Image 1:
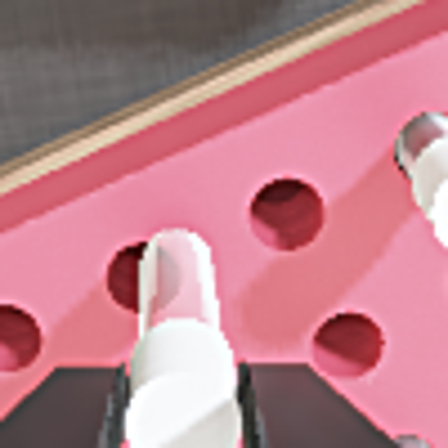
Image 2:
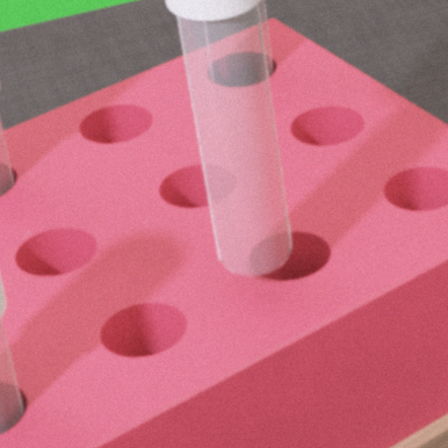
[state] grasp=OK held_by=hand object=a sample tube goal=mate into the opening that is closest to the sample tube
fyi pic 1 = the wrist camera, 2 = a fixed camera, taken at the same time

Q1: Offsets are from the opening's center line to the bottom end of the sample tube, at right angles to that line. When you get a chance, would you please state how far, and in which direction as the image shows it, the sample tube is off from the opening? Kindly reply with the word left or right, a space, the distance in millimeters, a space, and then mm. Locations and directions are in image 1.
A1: right 5 mm
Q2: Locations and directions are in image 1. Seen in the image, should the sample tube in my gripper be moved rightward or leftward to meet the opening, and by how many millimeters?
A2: Leftward, 5 mm
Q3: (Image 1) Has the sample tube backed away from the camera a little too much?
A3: No
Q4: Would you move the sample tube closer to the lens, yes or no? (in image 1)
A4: No
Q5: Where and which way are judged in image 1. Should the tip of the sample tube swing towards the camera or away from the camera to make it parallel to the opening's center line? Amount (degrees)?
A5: Towards, 2°
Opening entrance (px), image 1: (143, 278)
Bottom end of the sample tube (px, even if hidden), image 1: (176, 260)
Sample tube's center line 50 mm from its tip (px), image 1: (183, 410)
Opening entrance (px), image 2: (290, 255)
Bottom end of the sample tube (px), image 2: (256, 255)
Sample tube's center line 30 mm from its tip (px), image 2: (225, 59)
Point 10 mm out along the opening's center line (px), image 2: (282, 194)
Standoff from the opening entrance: 4 mm
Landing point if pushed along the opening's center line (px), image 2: (259, 281)
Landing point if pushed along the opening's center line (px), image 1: (176, 250)
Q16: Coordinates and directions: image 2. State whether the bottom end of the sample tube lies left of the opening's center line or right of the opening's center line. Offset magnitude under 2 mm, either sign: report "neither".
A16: Left
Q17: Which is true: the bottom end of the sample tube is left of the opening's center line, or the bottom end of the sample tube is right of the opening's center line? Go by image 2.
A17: Left
